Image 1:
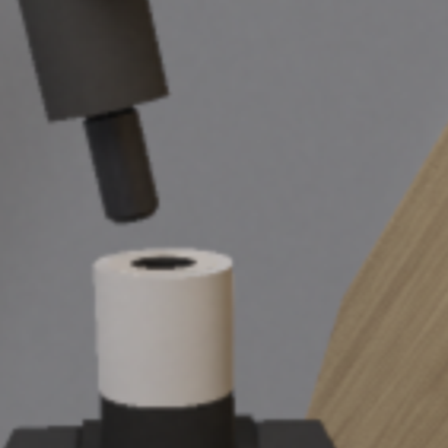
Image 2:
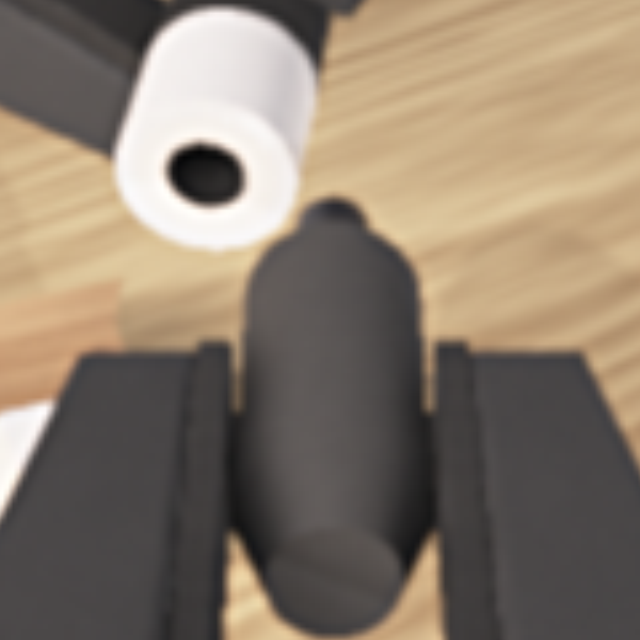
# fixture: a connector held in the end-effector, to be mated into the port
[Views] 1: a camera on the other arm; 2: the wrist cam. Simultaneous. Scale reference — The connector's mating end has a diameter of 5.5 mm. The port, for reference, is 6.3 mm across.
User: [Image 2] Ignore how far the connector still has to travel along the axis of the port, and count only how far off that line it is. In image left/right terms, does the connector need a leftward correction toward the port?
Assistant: Yes
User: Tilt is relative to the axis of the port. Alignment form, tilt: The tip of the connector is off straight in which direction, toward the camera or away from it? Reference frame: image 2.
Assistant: The tip is off straight by 10° away from the camera.
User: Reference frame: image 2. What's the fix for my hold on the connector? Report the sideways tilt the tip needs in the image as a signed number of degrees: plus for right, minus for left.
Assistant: 5°
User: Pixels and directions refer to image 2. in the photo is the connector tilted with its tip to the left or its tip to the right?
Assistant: left
